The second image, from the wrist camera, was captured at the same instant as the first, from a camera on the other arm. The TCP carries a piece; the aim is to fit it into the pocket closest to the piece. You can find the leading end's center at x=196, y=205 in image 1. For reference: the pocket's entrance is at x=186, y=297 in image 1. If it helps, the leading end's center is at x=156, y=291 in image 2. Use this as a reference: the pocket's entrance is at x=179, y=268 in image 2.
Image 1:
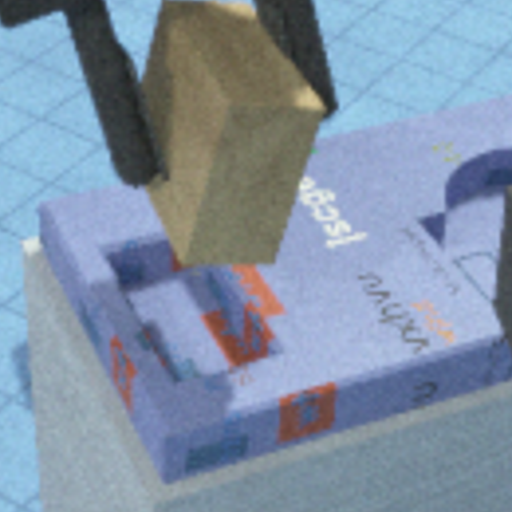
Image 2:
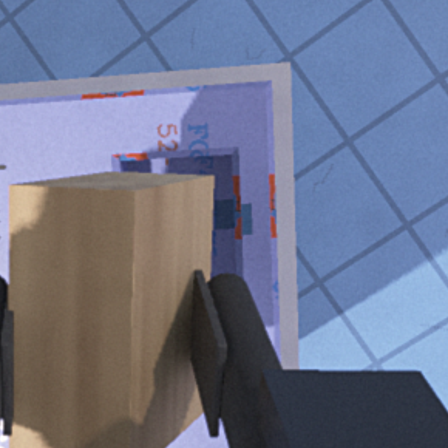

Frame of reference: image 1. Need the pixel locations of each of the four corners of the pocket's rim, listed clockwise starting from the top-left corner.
x=103, y=249, x=195, y=227, x=277, y=349, x=177, y=377
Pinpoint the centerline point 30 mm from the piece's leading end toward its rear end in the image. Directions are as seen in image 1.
x=236, y=61
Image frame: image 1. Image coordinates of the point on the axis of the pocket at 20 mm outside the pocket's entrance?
x=188, y=214
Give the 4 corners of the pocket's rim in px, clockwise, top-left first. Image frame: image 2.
x=118, y=161, x=231, y=154, x=240, y=375, x=130, y=376
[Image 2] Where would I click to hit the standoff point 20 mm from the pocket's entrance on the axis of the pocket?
x=167, y=288
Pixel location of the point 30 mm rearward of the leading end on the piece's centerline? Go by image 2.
x=75, y=329
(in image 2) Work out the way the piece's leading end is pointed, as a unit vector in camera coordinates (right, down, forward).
[0.42, -0.15, 0.89]
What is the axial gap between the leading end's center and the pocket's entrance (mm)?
22 mm
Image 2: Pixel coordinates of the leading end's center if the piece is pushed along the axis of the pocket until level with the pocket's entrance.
x=171, y=269
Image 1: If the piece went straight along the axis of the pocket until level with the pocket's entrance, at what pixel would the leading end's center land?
x=194, y=295
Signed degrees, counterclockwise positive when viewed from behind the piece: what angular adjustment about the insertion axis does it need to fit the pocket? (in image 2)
+4
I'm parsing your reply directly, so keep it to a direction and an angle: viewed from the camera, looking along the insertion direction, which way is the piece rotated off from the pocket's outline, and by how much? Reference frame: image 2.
clockwise 4°
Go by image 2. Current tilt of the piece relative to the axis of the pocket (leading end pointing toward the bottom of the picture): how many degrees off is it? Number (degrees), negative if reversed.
0
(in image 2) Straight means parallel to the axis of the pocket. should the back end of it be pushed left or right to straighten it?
right
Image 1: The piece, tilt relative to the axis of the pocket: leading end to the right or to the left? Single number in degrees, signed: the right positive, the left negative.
-13
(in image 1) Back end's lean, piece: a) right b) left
a
